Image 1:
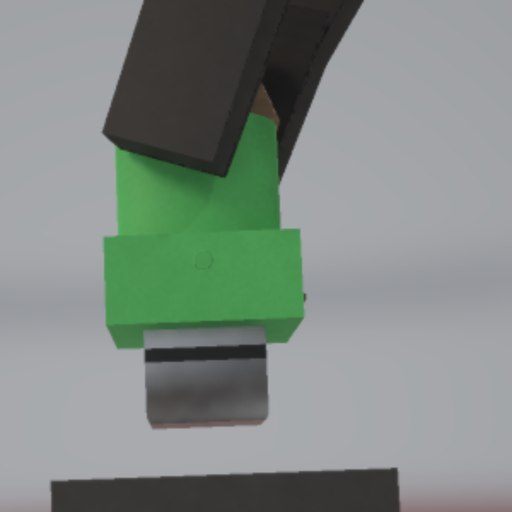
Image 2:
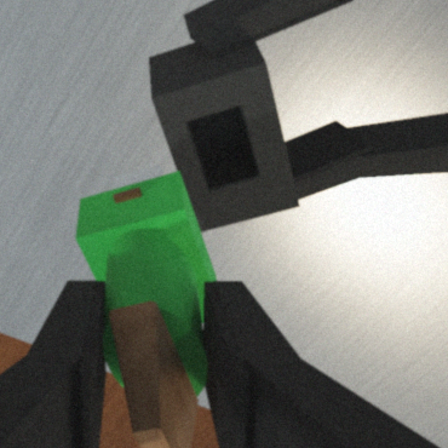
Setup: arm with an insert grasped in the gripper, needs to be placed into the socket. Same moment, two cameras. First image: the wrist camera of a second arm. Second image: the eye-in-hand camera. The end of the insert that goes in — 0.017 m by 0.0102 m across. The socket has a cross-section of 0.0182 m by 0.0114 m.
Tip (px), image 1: (207, 424)
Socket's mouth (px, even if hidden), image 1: (231, 475)
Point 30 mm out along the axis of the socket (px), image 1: (221, 236)
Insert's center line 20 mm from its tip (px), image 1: (201, 288)
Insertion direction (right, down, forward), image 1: [0.04, 1.00, -0.08]
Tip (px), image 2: (149, 200)
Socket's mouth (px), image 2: (223, 150)
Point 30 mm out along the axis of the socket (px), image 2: (245, 235)
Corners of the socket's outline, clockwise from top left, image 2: (187, 123), (240, 107), (258, 176), (209, 190)
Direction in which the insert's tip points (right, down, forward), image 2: [0.05, -0.54, 0.84]
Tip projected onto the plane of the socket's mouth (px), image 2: (148, 180)
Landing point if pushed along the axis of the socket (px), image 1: (209, 478)
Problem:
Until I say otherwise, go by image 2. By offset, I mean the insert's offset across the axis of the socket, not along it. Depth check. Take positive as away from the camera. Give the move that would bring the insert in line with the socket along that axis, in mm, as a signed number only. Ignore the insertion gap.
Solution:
-5
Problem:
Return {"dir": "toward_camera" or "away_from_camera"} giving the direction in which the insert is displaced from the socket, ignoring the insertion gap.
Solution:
{"dir": "away_from_camera"}
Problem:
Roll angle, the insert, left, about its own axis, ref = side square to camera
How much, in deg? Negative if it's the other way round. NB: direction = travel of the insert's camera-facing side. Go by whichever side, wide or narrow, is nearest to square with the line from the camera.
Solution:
16
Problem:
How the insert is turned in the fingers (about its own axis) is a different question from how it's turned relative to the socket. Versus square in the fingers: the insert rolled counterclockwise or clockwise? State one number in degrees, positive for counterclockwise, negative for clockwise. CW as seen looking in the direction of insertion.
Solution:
18
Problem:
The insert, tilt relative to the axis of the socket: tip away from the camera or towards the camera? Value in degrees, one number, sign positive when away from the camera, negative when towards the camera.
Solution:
0
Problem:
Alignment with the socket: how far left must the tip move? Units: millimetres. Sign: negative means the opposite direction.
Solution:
-18
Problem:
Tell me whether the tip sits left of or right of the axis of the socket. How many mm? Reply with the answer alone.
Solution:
18 mm left
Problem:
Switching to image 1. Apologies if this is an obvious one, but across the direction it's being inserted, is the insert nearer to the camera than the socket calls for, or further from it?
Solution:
further
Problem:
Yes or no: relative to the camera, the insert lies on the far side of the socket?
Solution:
Yes
